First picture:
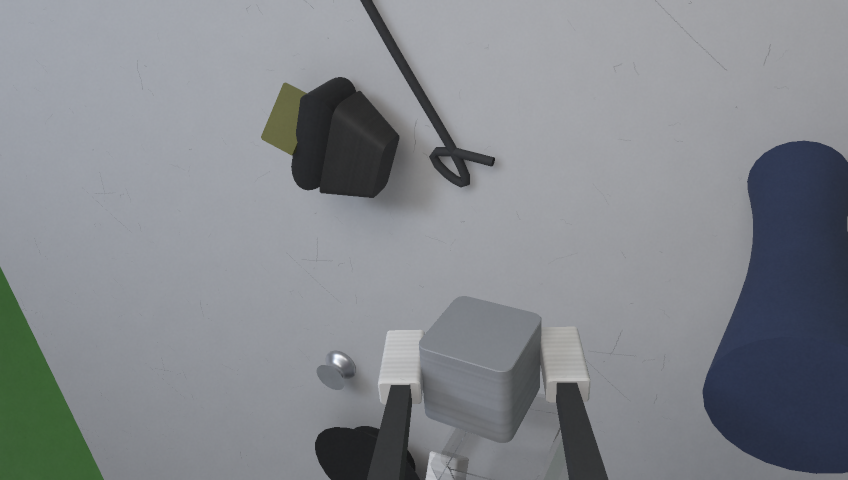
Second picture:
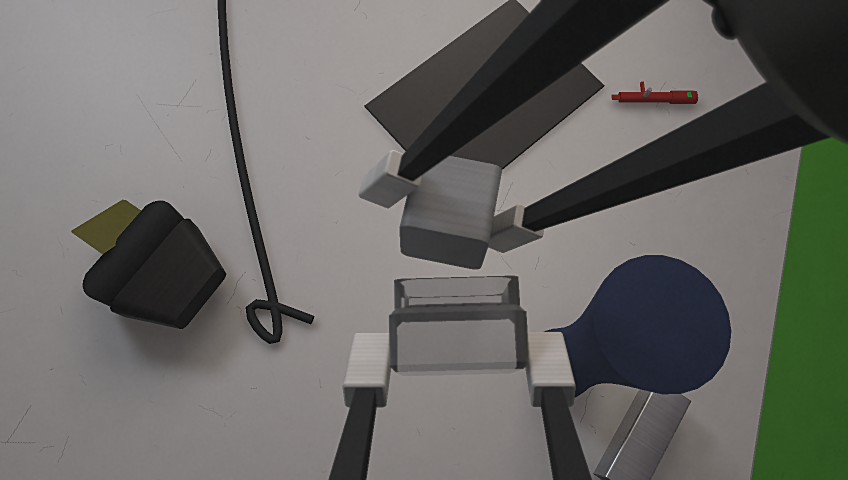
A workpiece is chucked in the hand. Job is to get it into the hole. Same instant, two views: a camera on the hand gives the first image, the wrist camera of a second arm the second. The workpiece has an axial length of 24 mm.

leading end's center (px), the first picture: x=483, y=399
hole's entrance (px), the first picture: x=503, y=433
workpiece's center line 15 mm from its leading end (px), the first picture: x=482, y=357
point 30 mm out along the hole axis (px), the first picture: x=473, y=354
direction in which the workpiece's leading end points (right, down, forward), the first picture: [0.06, 0.87, 0.49]
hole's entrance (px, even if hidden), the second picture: x=455, y=287
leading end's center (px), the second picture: x=442, y=249
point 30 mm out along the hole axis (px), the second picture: x=451, y=189
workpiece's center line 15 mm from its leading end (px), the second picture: x=451, y=203
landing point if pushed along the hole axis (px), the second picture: x=443, y=288
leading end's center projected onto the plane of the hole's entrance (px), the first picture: x=494, y=428
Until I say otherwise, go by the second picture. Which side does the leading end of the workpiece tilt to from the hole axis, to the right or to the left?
left
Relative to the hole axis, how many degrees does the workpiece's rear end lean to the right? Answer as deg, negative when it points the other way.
13
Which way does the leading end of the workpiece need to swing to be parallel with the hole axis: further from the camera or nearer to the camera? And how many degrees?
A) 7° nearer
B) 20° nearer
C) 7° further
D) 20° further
C
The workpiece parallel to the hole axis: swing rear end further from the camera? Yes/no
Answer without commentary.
no
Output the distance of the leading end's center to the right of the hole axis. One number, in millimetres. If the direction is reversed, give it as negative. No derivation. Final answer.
-3
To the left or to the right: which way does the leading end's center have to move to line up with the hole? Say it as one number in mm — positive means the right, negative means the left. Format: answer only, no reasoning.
3
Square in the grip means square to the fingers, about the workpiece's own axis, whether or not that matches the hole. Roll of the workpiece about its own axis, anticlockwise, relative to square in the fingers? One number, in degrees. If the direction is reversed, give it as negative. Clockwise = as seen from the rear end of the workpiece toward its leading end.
-25
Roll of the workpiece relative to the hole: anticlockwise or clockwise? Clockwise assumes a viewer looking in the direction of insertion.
anticlockwise
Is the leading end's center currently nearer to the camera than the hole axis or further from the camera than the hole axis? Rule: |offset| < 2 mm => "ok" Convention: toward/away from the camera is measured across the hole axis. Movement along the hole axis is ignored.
ok
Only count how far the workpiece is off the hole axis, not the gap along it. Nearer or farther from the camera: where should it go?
nearer
